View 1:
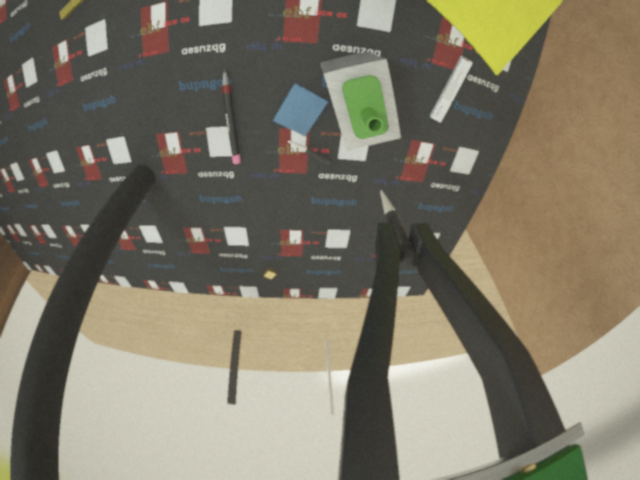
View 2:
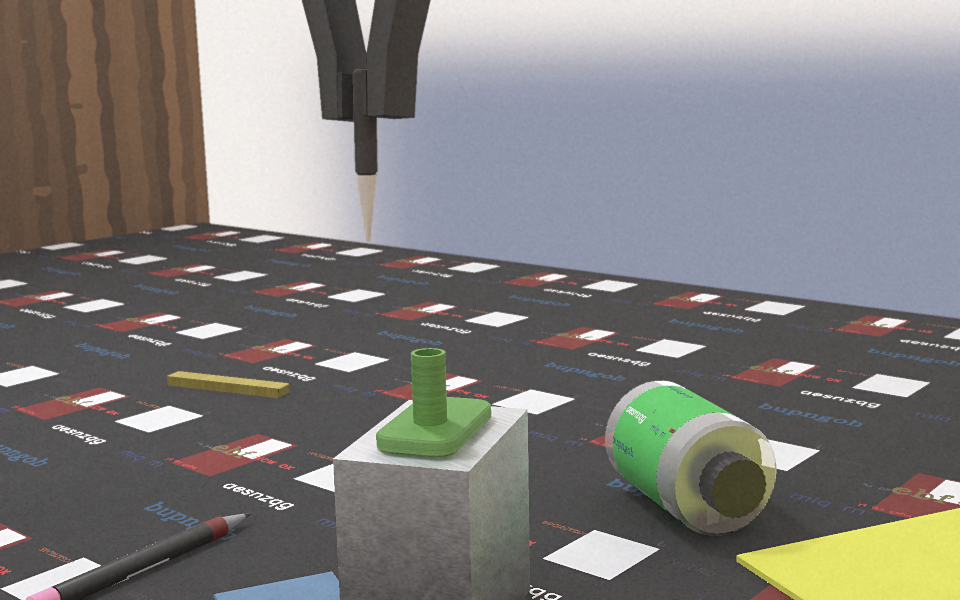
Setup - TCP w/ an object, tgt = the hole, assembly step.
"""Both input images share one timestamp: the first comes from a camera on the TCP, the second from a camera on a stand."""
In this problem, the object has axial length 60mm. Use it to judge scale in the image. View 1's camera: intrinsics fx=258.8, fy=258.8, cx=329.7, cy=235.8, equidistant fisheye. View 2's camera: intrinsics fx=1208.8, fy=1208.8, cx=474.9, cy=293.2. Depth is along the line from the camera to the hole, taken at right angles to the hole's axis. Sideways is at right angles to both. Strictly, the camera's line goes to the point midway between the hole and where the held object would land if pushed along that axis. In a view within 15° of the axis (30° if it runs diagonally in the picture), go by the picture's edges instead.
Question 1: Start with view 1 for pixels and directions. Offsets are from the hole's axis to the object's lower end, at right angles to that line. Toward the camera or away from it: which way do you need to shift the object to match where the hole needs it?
Toward
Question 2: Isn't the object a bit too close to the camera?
No
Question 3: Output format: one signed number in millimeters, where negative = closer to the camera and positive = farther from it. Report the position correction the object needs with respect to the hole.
-24
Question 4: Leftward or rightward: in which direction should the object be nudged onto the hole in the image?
Rightward
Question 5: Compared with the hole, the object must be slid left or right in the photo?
Right
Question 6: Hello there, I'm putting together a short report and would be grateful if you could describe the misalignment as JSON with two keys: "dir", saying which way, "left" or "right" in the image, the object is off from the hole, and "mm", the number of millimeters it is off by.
{"dir": "left", "mm": 17}
